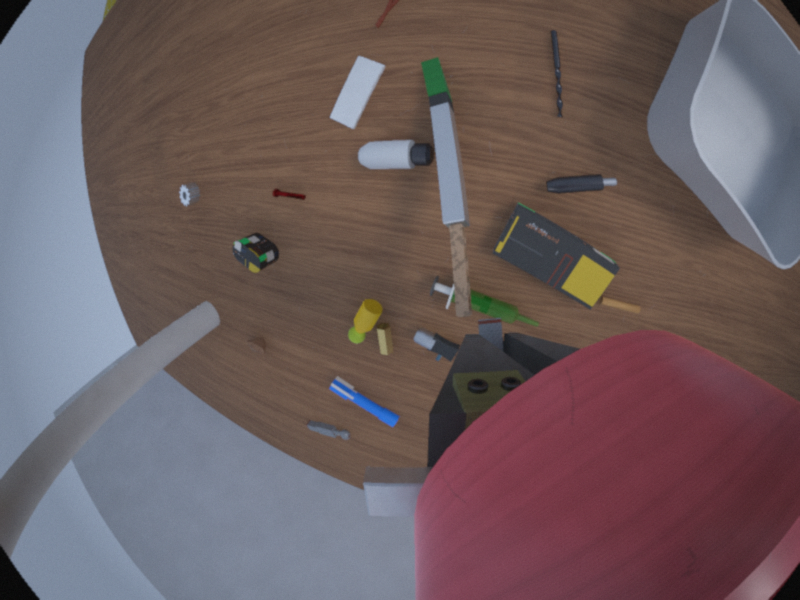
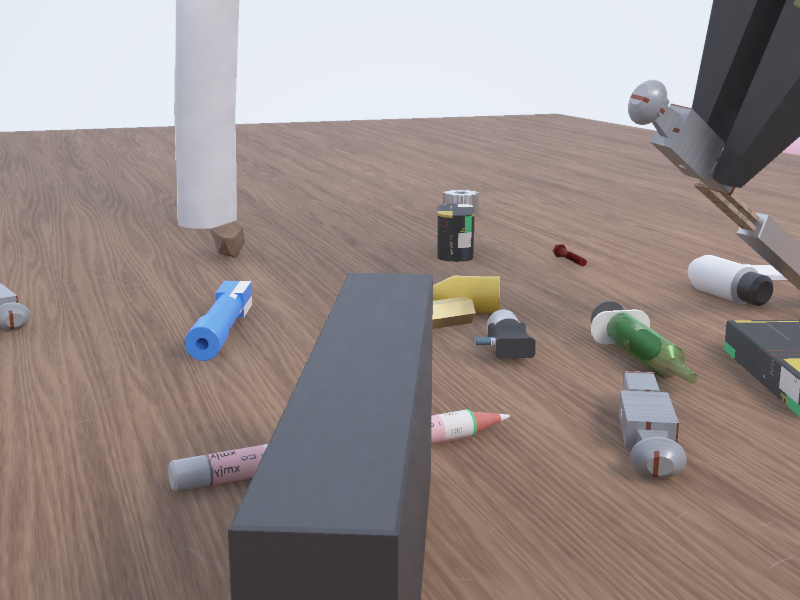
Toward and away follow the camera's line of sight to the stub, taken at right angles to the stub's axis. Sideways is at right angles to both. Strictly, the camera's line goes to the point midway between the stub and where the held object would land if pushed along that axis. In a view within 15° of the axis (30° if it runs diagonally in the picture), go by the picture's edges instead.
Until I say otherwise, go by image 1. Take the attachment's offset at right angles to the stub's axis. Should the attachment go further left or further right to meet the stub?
left

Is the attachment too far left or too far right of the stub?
right

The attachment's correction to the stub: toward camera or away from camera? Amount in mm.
Away from camera, 2.4 mm.

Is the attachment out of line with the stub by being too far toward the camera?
Yes

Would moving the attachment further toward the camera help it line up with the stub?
No
